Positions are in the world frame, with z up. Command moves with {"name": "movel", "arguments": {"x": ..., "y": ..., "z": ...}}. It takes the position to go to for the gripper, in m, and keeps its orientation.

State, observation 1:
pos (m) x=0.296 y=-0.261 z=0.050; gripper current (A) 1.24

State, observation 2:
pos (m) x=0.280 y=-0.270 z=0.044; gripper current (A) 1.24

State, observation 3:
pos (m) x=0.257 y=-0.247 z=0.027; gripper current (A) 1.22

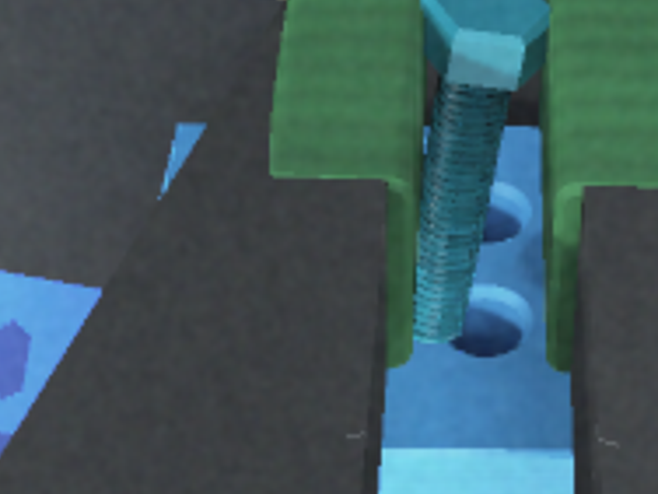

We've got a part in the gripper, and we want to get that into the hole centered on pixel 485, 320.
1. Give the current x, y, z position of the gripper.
x=0.257 y=-0.247 z=0.027

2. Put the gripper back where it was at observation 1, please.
{"name": "movel", "arguments": {"x": 0.296, "y": -0.261, "z": 0.050}}

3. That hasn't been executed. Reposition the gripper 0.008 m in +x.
{"name": "movel", "arguments": {"x": 0.265, "y": -0.247, "z": 0.027}}
